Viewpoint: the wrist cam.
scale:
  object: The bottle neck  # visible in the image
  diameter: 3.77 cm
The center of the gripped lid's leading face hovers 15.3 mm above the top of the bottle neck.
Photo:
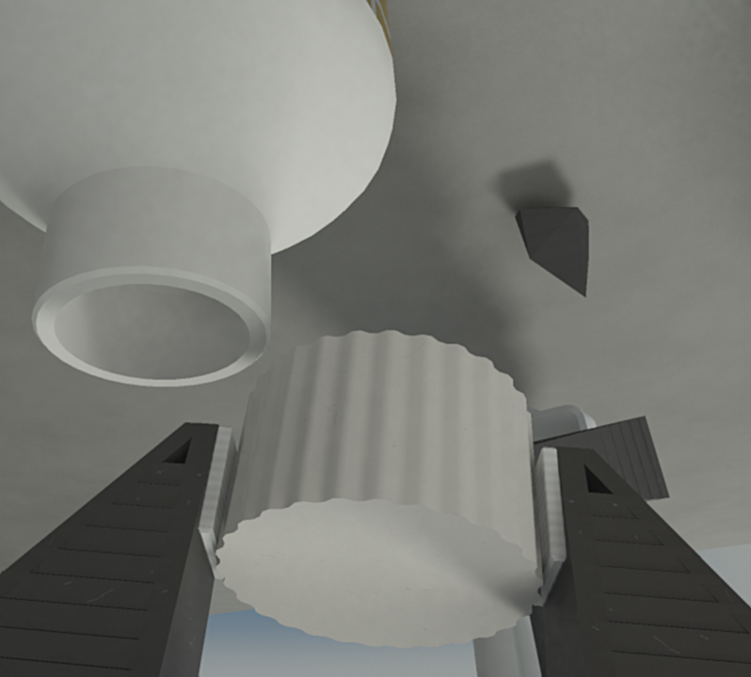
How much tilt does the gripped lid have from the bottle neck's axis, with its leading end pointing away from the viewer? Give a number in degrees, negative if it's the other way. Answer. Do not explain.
12
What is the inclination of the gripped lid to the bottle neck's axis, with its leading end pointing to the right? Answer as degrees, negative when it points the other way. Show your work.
Leading end at (386, 424)
20 mm back along its center line: (378, 542)
If it were straight, that would be at (396, 553)
The difference has a component of 21.3 px to the left
At about 7.08 px/mm, that's 21.3 / 7.08 = 3.0 mm
Its back end leans asin(3.0 / 20) = 9° that way, so its leading end points to the right
Answer: 9
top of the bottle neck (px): (153, 336)
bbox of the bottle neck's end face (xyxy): [36, 273, 266, 386]
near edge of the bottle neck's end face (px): (138, 273)
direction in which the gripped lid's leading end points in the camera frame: [0.11, -0.74, 0.66]
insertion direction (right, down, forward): [-0.03, -0.87, 0.49]
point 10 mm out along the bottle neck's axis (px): (149, 392)
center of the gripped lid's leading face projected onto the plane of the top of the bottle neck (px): (379, 338)
